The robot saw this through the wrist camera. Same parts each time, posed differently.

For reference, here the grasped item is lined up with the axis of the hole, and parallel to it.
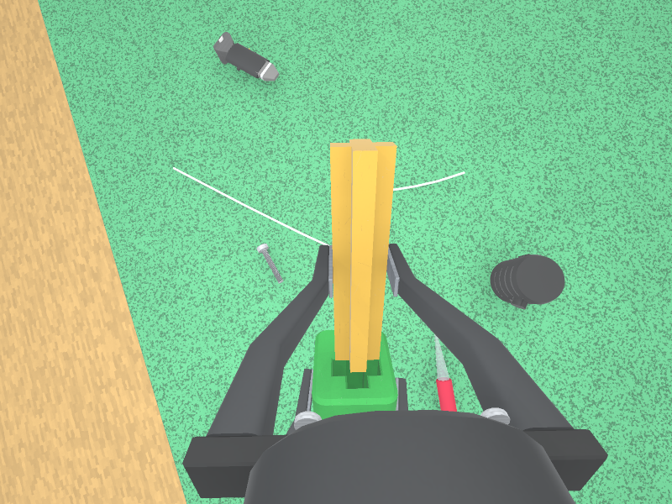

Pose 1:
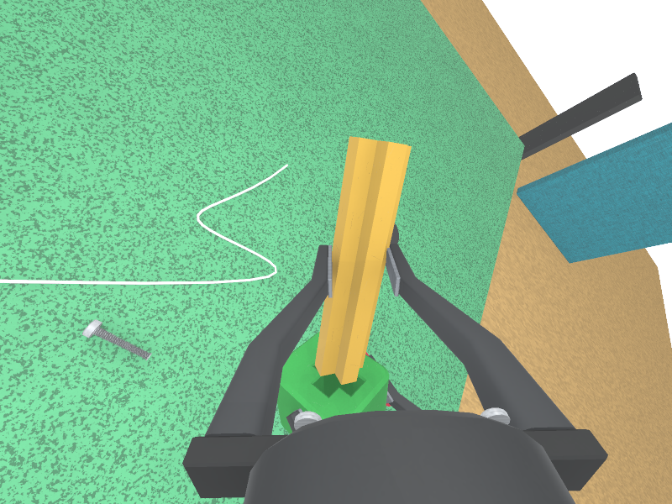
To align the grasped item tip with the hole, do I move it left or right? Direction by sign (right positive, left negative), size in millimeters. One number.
0
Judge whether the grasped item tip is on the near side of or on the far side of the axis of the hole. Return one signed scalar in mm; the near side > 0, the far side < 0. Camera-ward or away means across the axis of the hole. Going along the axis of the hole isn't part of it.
2
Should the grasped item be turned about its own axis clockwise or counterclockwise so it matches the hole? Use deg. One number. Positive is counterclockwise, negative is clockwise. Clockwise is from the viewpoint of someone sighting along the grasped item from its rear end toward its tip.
24.5
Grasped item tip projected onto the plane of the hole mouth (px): (339, 375)
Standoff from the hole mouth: 8 mm

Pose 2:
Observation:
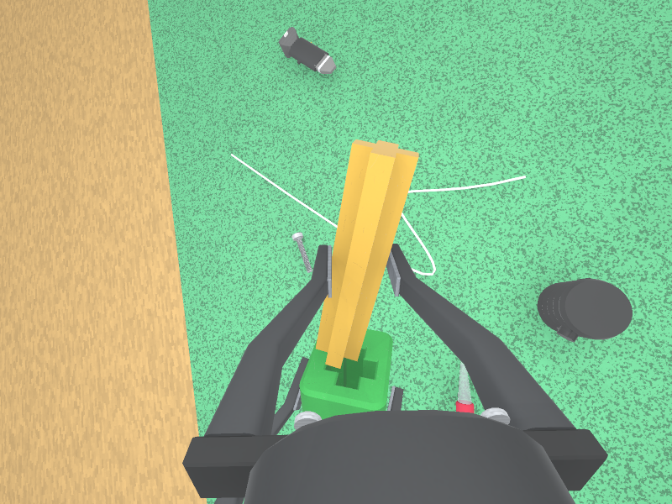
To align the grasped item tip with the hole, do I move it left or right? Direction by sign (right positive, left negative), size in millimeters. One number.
8
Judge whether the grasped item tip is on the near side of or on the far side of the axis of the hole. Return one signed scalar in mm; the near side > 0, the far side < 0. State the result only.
-7
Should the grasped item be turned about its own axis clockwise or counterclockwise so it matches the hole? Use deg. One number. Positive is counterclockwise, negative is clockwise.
-0.5
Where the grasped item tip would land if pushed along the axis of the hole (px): (338, 355)
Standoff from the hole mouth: 5 mm

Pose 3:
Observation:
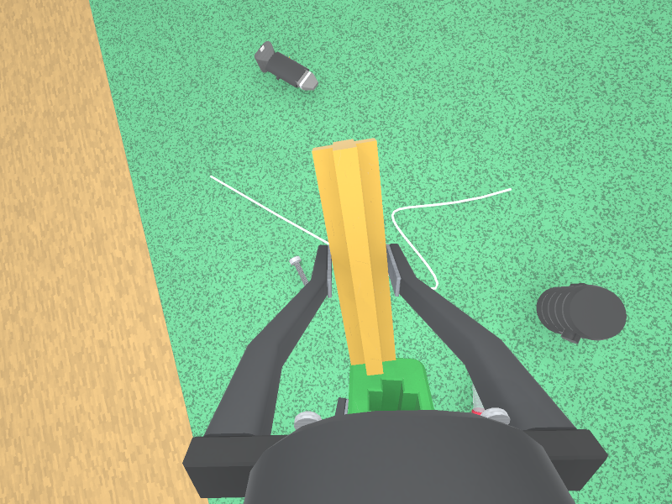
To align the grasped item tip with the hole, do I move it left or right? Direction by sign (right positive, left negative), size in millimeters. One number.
15
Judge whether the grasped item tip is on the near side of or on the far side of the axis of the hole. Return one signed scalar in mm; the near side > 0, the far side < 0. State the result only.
-11
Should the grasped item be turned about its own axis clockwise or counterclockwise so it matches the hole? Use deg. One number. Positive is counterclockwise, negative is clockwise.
-4.9
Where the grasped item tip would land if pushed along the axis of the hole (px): (370, 380)
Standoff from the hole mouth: 21 mm
